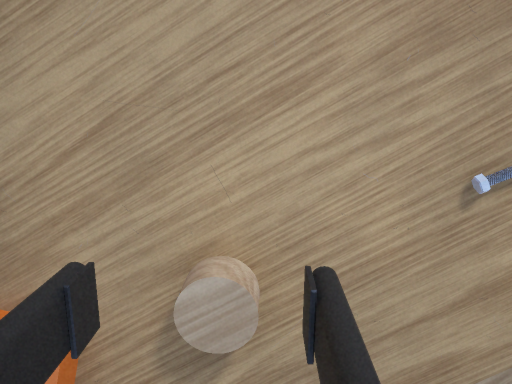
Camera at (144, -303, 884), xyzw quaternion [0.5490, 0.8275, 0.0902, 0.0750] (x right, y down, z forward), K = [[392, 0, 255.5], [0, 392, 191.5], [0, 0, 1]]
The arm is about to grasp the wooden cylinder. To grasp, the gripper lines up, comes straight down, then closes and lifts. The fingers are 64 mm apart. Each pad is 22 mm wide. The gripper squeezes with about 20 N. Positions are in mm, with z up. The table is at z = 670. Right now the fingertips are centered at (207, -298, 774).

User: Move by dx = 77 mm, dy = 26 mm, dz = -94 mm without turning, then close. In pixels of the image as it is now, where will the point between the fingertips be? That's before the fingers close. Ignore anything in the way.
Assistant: (220, 344)

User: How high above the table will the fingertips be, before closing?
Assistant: 10 mm

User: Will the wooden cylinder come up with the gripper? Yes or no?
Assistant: No
